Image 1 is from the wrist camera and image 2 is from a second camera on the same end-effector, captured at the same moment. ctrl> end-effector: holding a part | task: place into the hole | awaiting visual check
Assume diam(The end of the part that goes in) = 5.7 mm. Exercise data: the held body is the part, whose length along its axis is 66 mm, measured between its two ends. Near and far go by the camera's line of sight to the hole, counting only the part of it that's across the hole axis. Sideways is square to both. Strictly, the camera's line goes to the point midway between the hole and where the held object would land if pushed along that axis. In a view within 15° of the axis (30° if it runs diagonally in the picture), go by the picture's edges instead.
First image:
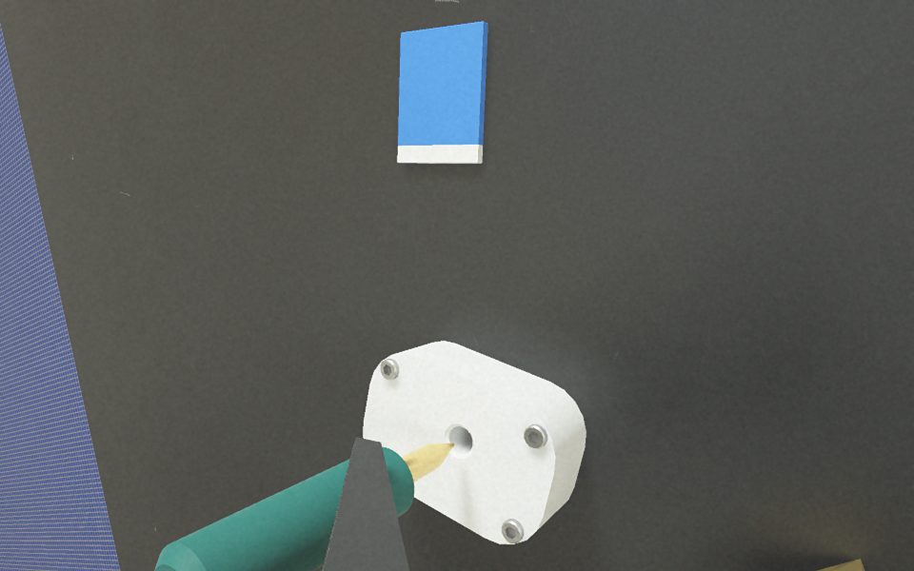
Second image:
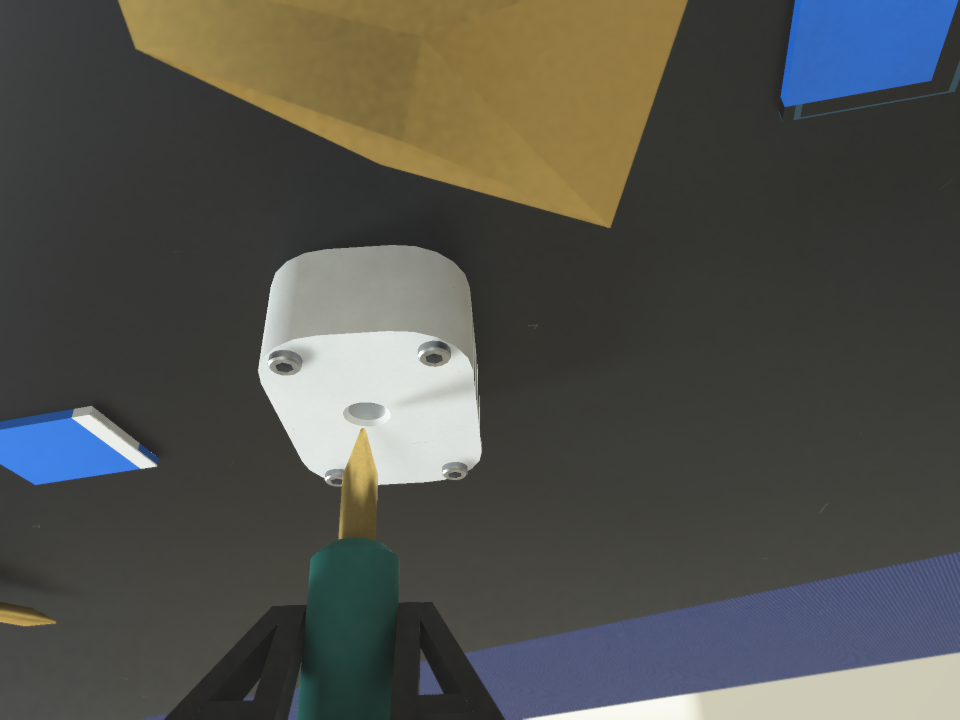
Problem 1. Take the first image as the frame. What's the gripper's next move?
Move the part 0.6 mm to the far side. Then guide it straight in.
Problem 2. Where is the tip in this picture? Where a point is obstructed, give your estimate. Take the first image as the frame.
(453, 444)
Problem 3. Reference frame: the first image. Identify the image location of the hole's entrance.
(458, 441)
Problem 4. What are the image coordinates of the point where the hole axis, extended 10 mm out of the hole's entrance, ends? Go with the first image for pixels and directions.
(433, 455)
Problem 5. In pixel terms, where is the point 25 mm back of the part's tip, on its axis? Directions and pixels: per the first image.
(378, 485)
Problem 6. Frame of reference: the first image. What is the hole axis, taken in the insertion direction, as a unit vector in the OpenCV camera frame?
[0.54, -0.10, 0.83]
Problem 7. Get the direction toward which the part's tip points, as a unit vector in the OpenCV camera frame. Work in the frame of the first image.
[0.55, -0.09, 0.83]
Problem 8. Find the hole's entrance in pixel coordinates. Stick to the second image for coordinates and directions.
(366, 414)
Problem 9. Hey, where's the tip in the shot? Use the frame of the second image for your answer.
(363, 429)
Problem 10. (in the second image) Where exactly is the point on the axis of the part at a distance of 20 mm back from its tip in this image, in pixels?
(356, 544)
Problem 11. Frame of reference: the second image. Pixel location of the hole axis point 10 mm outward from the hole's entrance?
(364, 467)
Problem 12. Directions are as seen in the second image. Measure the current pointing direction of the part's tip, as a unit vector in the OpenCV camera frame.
[-0.04, -0.83, 0.56]
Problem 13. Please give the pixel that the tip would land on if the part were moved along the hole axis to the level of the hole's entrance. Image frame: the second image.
(363, 413)
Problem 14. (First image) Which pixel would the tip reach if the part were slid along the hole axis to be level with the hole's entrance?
(460, 440)
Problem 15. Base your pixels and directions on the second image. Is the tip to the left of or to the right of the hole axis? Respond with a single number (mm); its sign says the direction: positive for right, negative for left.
-0.5
